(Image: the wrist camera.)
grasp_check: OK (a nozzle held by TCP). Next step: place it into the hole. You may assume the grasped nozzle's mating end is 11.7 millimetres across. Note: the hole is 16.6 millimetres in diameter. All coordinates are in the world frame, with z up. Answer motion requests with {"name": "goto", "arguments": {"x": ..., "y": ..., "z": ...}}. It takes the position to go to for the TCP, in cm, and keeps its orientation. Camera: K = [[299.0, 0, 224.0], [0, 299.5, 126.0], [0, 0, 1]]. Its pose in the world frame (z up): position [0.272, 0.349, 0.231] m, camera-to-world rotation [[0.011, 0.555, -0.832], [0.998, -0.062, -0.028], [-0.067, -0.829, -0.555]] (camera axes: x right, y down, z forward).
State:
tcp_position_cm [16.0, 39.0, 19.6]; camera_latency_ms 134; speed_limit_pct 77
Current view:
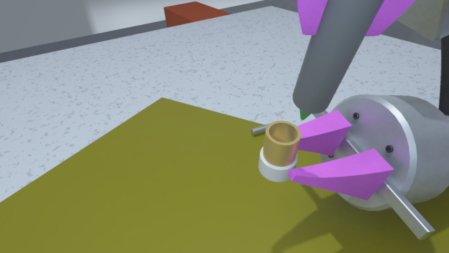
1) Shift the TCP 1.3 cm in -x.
{"name": "goto", "arguments": {"x": 14.7, "y": 39.0, "z": 19.6}}
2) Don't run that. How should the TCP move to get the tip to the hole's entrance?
{"name": "goto", "arguments": {"x": 15.7, "y": 38.1, "z": 18.5}}
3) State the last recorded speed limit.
77%
